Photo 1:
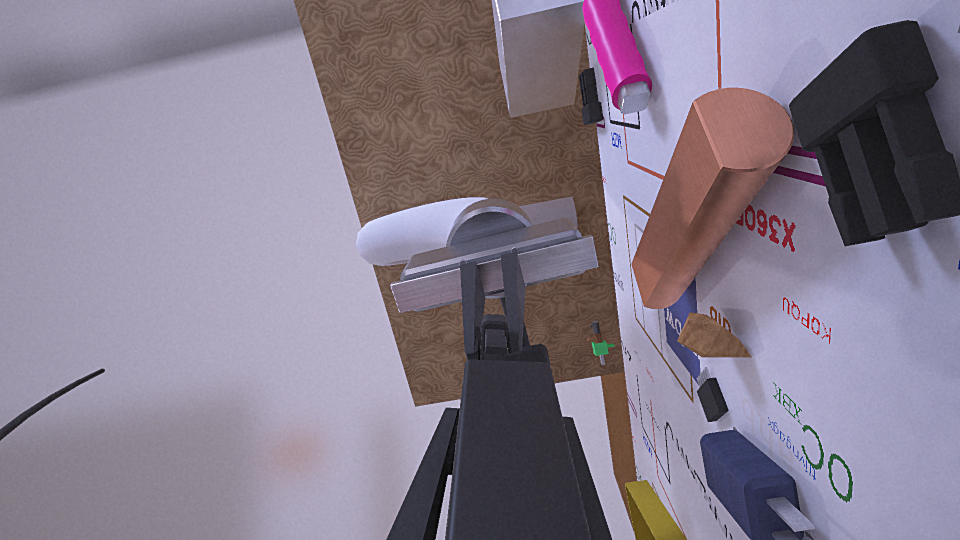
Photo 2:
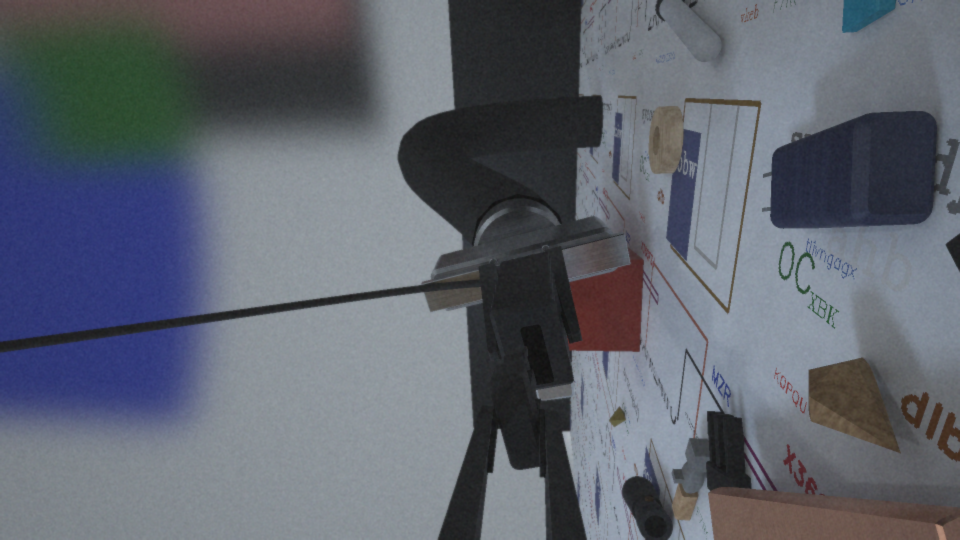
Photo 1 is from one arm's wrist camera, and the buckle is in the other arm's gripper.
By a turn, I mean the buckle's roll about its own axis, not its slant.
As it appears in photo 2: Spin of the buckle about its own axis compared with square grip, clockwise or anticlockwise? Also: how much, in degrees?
17 degrees anticlockwise

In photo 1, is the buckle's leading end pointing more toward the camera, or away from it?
Toward

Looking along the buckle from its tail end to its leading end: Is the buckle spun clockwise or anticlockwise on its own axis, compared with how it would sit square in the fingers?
Anticlockwise

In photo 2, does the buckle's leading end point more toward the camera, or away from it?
Away

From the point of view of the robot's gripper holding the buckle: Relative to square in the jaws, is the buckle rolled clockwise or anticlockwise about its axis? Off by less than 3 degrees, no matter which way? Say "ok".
Anticlockwise

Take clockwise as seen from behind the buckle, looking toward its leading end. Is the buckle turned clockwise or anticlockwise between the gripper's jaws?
Anticlockwise
